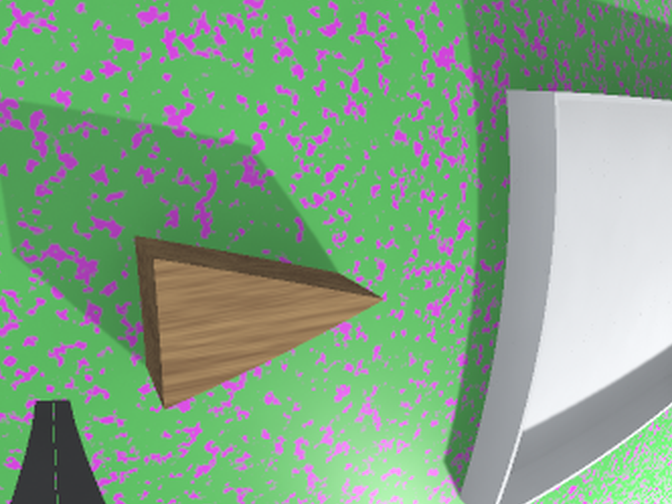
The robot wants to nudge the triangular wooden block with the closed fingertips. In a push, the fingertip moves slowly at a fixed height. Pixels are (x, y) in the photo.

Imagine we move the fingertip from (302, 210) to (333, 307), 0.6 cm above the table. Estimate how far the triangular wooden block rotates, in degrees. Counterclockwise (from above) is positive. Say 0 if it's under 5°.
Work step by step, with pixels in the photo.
In the photo, it goes mostly down.
The center of mass is at (226, 307). Projected to the push's height, it's at (218, 298).
The push's line passes right of the center of mass.
Pushing down, right of the center of mass, turns it clockwise.
Answer: -30
